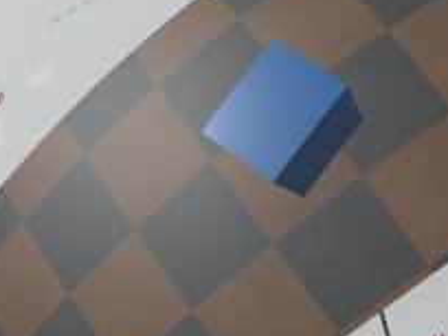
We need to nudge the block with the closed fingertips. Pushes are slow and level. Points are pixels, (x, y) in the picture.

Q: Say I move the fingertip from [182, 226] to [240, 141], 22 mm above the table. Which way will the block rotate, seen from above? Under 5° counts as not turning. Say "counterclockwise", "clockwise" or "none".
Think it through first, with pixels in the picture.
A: In the picture, it goes mostly up.
The center of mass is at [289, 124]. Projected to the push's height, it's at [294, 128].
The push's line passes left of the center of mass.
Pushing up, left of the center of mass, turns it clockwise.
Answer: clockwise
